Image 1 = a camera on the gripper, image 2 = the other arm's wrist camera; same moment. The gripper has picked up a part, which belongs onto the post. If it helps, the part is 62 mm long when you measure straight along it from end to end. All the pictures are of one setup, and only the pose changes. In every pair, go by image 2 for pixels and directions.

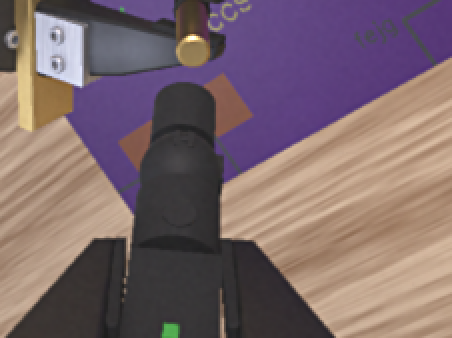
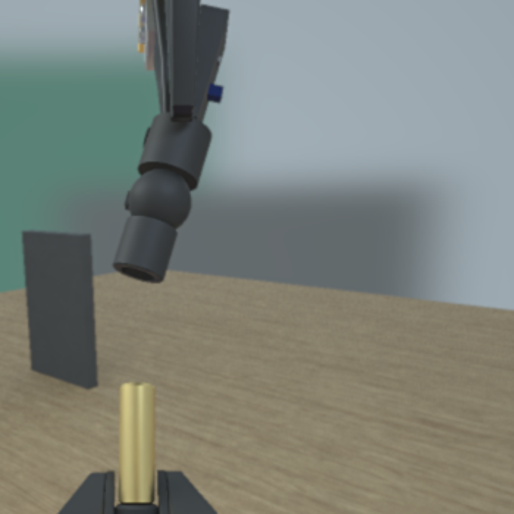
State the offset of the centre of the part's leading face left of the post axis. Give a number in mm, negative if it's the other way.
0.0
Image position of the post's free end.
[137, 384]
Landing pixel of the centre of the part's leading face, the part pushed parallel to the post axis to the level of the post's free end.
[137, 383]
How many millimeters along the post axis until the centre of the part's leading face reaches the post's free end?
23.1 mm

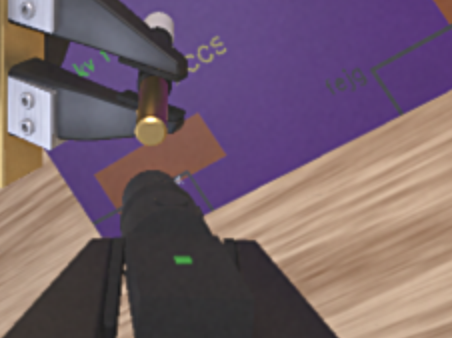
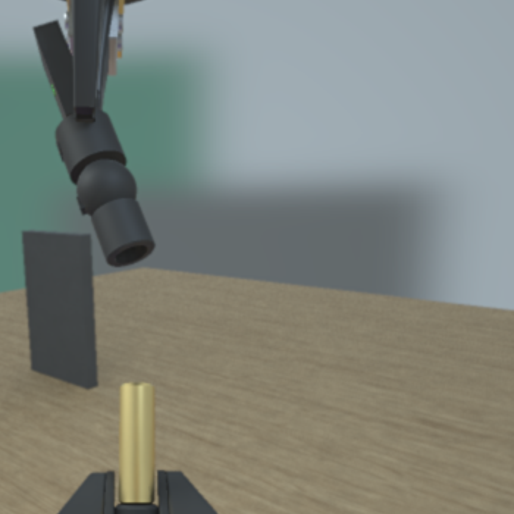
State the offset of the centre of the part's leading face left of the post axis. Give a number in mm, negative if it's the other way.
1.4
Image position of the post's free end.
[137, 384]
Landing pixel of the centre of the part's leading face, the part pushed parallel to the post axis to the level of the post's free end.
[130, 384]
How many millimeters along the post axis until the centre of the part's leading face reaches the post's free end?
28.4 mm

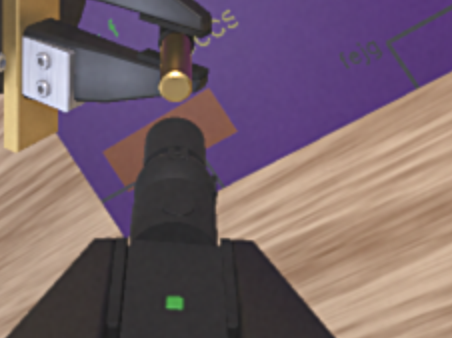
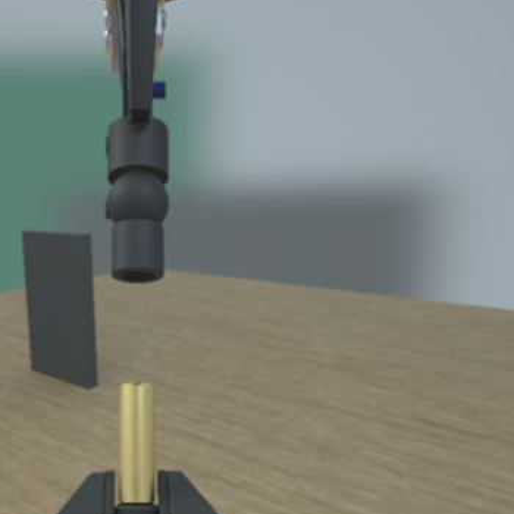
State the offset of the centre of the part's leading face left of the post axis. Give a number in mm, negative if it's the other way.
0.0
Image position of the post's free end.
[137, 384]
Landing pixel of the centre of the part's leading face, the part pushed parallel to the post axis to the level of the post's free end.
[137, 384]
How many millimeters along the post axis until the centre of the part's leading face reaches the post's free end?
23.1 mm

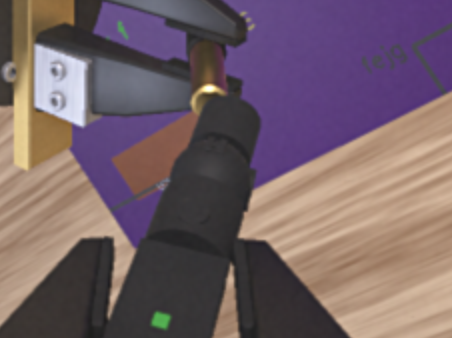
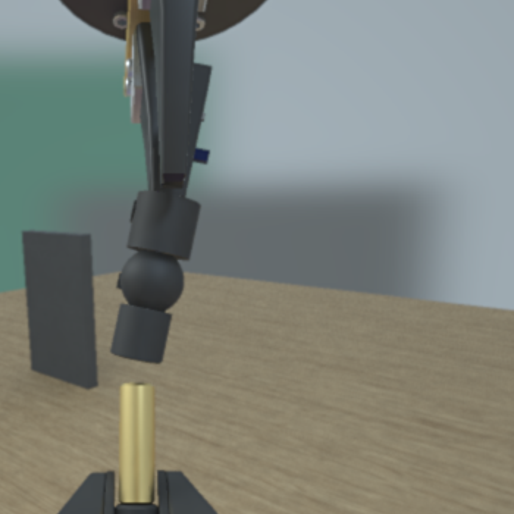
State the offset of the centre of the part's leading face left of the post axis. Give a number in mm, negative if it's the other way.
0.3
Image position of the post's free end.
[137, 384]
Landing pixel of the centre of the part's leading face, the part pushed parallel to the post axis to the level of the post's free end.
[135, 386]
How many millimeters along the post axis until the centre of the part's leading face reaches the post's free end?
6.0 mm

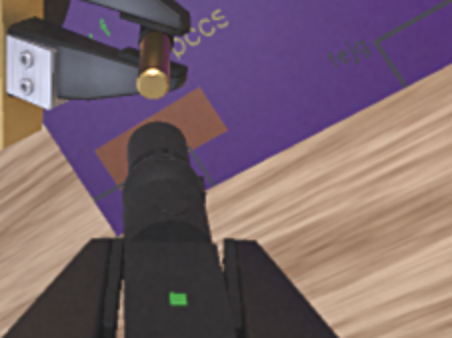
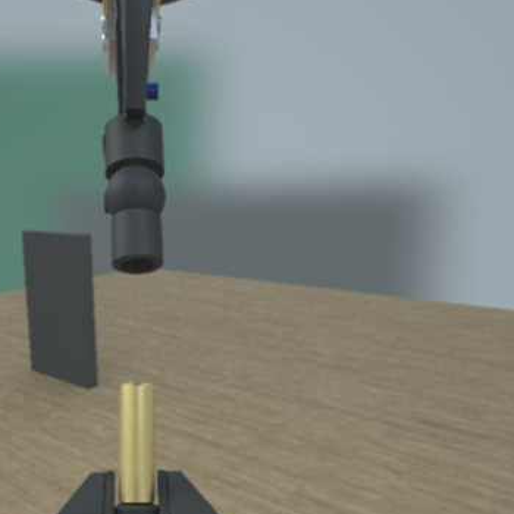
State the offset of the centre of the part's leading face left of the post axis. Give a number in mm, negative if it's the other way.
0.0
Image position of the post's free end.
[137, 384]
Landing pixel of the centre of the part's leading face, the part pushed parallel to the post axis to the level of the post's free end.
[137, 385]
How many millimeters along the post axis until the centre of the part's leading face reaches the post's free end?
26.1 mm
